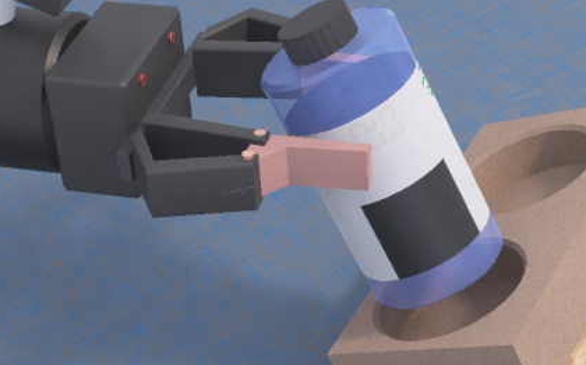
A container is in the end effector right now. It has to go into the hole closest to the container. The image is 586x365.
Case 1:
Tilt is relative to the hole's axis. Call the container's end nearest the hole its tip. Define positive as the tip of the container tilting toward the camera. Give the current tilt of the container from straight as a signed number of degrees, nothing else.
1.8

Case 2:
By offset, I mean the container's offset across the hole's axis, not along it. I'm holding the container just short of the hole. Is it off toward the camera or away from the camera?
It's off away from the camera.

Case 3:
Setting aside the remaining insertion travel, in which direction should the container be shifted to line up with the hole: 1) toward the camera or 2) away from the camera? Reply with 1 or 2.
1

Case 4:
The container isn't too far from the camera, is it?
Yes, it is.
